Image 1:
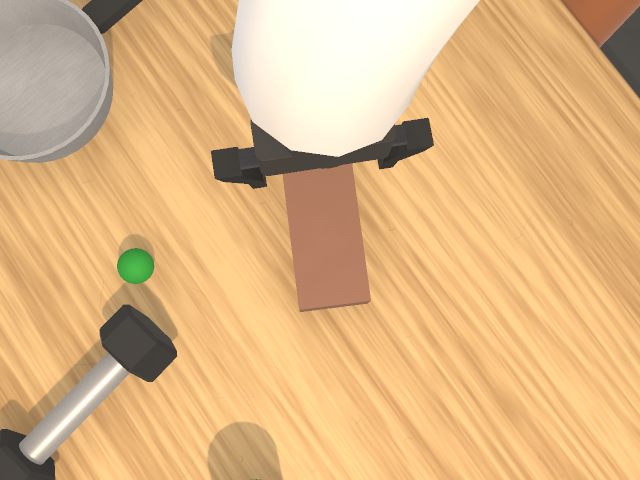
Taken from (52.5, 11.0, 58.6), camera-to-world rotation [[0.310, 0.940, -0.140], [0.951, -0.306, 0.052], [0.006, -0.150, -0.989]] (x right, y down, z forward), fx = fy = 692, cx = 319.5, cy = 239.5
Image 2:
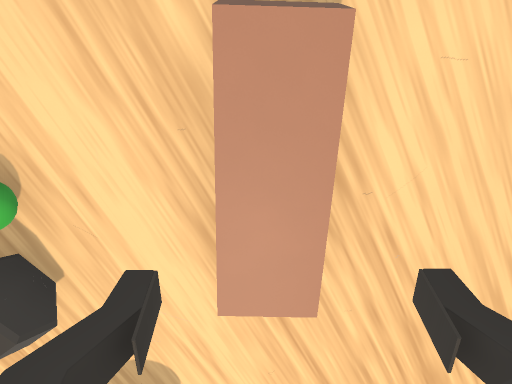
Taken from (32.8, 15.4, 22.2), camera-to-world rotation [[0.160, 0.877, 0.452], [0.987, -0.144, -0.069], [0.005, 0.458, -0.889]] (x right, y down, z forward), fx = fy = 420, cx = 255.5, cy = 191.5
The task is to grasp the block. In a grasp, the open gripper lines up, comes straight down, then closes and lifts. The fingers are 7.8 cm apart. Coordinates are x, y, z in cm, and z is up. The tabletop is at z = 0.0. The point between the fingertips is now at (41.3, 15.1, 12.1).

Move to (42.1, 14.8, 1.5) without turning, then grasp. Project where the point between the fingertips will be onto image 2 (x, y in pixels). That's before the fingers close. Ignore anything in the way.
(271, 168)

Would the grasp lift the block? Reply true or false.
true

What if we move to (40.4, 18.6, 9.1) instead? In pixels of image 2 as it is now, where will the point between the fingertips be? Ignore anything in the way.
(377, 197)

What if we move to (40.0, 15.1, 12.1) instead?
(282, 252)

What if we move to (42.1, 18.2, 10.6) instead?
(380, 264)

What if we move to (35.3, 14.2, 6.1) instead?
(231, 54)
